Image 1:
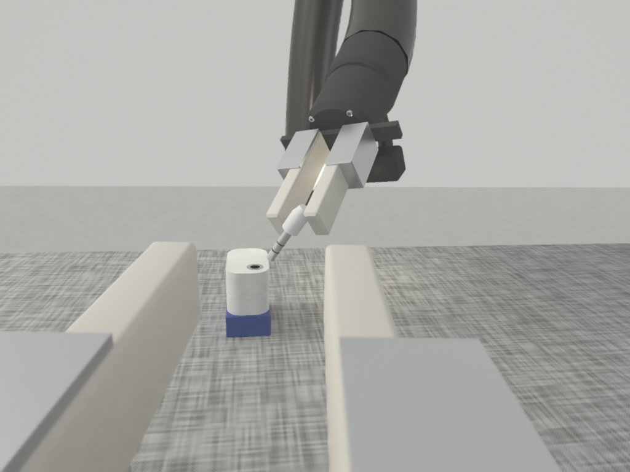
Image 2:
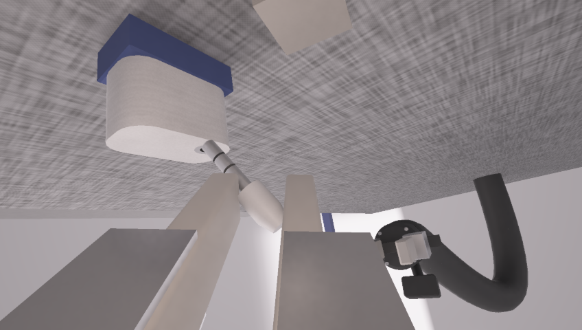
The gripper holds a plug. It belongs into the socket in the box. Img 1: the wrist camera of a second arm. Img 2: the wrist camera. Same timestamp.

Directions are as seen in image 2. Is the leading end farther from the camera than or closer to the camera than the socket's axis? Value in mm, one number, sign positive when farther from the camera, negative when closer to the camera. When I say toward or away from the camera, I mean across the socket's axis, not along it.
-13.6

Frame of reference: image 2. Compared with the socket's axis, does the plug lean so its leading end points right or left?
left

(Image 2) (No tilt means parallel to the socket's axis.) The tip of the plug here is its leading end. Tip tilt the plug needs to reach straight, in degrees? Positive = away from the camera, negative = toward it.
-13°

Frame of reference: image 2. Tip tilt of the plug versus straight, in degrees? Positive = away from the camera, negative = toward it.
+13°
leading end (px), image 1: [269, 259]
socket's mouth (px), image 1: [255, 266]
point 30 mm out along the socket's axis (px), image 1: [254, 226]
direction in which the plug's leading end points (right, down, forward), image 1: [-0.53, 0.72, 0.45]
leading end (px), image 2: [206, 143]
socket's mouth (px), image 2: [207, 149]
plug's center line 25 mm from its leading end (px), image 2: [241, 182]
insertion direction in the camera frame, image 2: [-0.16, -0.95, 0.27]
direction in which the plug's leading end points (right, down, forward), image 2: [-0.68, -0.69, 0.26]
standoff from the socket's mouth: 2.6 mm
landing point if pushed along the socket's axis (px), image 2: [206, 138]
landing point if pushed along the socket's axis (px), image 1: [269, 262]
